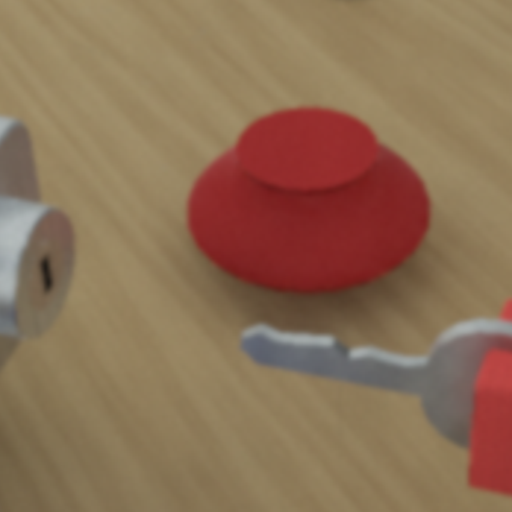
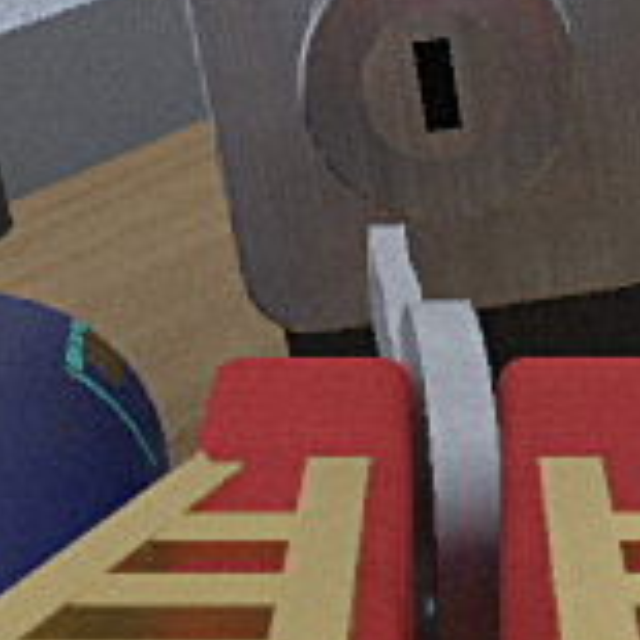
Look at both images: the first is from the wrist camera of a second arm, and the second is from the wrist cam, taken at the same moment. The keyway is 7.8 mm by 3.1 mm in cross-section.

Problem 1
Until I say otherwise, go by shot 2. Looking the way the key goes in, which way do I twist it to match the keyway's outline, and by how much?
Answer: Counterclockwise, 9°
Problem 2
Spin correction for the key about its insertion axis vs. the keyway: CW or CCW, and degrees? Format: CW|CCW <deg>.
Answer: CCW 9
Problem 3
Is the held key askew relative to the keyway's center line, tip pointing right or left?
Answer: Left
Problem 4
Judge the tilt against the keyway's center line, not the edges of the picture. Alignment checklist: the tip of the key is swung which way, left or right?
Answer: left
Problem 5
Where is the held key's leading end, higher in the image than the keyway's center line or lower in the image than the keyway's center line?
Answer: Lower
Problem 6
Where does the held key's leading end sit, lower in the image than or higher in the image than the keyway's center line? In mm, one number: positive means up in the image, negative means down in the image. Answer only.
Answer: -2.0
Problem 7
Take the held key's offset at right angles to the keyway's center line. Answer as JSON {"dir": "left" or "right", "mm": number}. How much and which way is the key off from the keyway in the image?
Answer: {"dir": "left", "mm": 3.7}
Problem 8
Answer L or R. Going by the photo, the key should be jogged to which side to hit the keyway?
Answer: R
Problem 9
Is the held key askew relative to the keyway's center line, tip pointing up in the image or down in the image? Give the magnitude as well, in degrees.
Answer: 3° up
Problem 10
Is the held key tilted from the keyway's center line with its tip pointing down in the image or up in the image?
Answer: Up
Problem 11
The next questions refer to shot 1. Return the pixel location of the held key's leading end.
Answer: (242, 339)
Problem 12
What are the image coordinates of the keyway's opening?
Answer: (46, 274)
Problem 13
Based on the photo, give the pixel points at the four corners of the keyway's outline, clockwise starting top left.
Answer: (47, 251), (53, 285), (45, 296), (39, 262)
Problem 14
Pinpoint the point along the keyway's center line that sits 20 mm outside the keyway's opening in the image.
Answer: (151, 296)
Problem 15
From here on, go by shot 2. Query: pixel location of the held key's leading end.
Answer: (384, 251)
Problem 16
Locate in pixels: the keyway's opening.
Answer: (437, 85)
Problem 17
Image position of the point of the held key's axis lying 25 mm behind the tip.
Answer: (417, 400)
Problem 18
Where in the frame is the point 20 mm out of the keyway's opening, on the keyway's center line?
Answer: (437, 151)
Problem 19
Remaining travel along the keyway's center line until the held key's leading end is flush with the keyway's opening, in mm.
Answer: 37.9 mm
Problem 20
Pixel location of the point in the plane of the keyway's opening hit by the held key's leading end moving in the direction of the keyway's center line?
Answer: (394, 109)
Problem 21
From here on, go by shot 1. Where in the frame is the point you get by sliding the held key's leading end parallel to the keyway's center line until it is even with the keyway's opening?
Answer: (37, 294)
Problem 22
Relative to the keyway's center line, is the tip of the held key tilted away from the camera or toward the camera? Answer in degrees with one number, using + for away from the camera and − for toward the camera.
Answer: -7
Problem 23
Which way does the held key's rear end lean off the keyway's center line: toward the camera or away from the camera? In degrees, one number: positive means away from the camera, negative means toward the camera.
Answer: +7
